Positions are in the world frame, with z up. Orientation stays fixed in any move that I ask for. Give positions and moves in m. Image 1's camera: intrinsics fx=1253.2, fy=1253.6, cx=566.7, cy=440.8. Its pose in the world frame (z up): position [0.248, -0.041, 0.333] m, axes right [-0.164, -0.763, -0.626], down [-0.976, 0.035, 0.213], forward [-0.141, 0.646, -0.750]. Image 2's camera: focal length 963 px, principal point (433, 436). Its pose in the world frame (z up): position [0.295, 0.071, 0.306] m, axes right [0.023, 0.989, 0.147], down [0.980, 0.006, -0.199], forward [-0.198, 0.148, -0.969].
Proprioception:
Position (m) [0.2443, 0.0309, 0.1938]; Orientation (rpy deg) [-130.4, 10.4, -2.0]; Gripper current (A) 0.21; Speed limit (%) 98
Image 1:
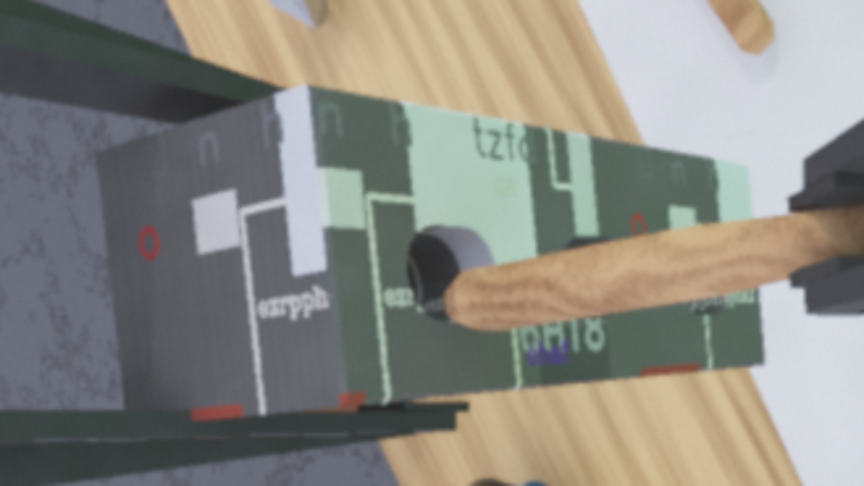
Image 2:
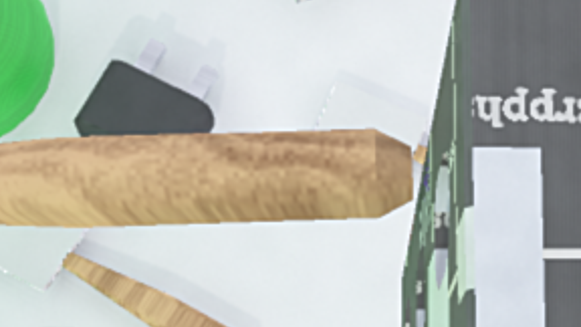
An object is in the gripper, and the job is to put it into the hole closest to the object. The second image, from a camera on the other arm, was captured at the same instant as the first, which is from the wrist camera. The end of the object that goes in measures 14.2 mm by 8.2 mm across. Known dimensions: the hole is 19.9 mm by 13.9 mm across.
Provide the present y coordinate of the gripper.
0.0309 m

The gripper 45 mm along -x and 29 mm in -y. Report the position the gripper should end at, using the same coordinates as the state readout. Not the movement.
[0.1993, 0.0019, 0.1938]
